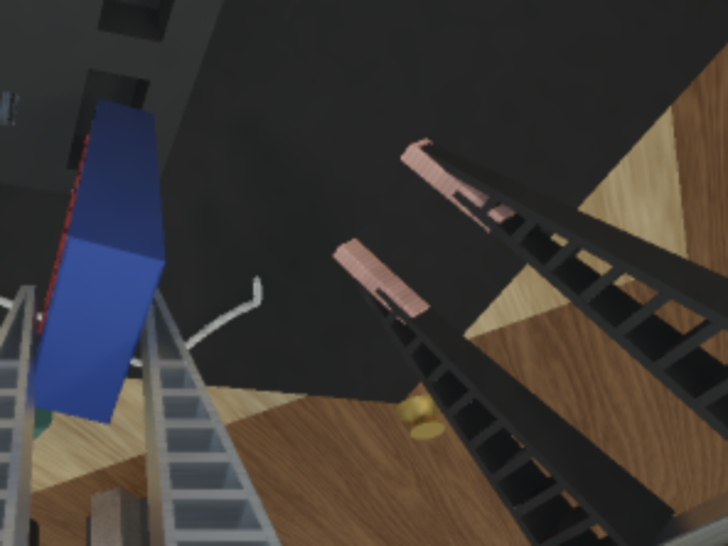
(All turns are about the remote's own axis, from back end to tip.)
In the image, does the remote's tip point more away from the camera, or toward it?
Away
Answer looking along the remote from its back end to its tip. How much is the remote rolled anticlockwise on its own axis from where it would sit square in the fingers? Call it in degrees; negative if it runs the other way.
-14
